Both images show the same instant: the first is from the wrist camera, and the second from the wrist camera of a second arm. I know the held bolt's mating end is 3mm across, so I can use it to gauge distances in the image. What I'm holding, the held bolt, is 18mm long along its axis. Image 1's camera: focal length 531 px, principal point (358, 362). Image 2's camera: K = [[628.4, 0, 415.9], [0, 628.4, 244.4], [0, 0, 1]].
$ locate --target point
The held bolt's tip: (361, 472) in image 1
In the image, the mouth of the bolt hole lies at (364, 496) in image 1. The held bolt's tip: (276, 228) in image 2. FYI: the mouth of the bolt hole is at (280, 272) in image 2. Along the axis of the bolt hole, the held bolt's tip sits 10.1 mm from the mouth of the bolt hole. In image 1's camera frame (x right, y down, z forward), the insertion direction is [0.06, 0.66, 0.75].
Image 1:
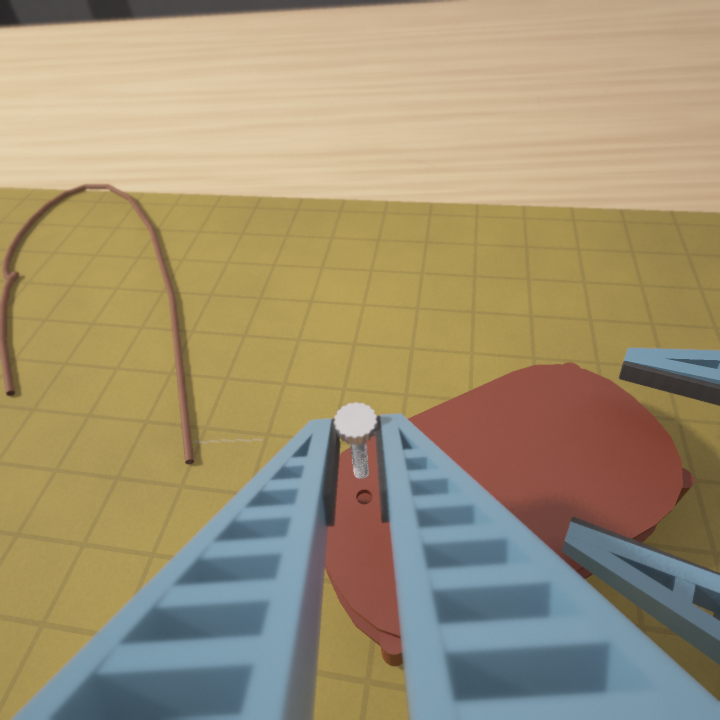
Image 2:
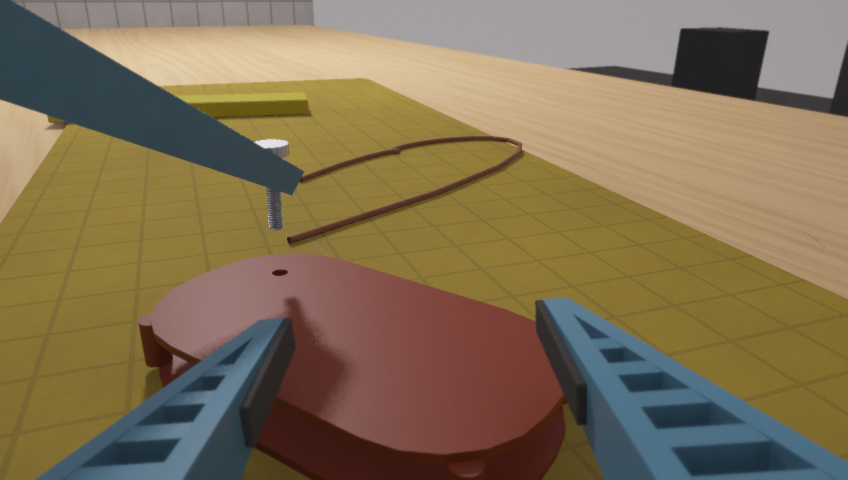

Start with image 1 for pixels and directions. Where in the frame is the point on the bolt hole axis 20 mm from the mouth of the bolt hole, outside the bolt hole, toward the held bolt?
(358, 444)
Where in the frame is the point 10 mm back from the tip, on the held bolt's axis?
(358, 444)
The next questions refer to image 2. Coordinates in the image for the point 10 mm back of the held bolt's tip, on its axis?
(272, 181)
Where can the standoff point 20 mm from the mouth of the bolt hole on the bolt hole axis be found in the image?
(272, 182)
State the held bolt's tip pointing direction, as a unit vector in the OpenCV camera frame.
[-0.01, 0.92, 0.38]
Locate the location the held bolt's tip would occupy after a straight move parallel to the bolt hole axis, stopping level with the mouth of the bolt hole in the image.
(279, 272)
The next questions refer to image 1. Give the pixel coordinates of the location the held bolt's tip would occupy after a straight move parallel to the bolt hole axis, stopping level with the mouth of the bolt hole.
(364, 496)
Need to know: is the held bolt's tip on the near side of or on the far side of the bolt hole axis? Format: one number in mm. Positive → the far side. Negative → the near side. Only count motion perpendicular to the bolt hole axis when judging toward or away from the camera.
0
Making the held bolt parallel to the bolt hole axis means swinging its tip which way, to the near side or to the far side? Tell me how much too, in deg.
0°
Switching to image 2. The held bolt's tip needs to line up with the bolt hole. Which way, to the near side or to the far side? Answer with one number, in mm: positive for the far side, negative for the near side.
0
